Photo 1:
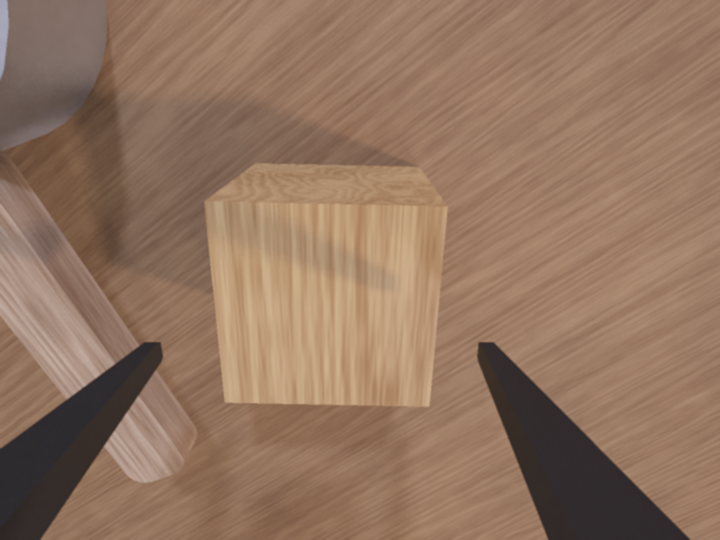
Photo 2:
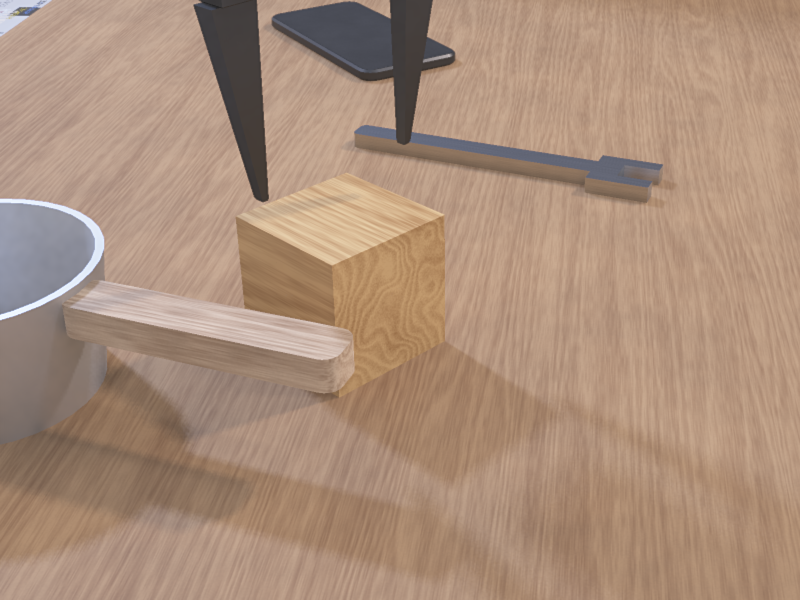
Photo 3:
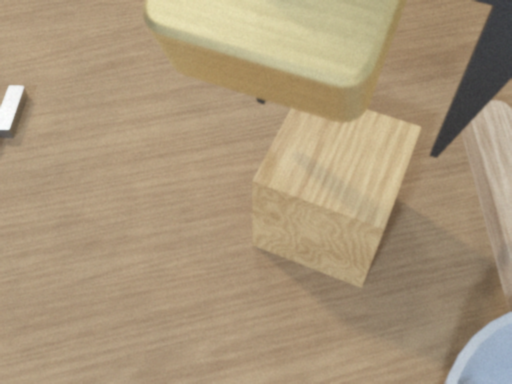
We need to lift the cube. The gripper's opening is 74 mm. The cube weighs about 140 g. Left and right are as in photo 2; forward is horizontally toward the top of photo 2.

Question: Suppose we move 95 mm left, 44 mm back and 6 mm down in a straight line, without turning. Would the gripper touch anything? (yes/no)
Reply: no
